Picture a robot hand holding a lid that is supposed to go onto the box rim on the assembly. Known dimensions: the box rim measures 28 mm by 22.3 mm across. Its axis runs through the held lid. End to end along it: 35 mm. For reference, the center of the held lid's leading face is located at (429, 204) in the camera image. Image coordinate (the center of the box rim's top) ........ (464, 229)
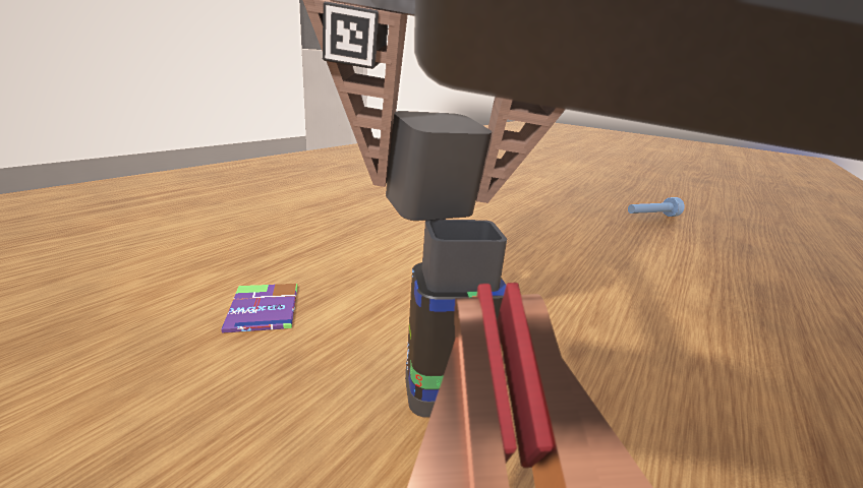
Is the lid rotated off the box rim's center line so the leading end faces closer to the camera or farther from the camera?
Farther
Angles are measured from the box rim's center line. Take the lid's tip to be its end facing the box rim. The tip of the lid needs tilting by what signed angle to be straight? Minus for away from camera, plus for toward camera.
+7°
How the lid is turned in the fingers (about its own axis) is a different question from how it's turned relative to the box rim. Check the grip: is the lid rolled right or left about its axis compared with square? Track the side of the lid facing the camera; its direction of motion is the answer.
Right
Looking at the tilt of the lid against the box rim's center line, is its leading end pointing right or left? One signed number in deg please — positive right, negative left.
-5
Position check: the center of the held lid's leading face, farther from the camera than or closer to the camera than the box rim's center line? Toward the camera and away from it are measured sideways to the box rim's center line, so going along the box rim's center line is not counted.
Farther
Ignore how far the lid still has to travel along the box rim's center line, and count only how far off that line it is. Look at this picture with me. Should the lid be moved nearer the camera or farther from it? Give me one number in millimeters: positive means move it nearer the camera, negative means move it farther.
+20.2 mm
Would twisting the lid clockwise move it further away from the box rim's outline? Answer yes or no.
No
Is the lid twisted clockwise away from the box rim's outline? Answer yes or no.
No
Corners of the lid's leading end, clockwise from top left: (381, 192), (448, 189), (477, 216), (404, 222)
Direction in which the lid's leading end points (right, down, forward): [-0.15, 0.85, 0.51]
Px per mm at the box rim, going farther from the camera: 0.9
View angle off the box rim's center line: 69°
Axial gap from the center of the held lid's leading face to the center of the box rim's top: 2.4 mm
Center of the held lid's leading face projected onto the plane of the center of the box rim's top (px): (428, 209)
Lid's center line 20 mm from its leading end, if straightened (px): (432, 156)
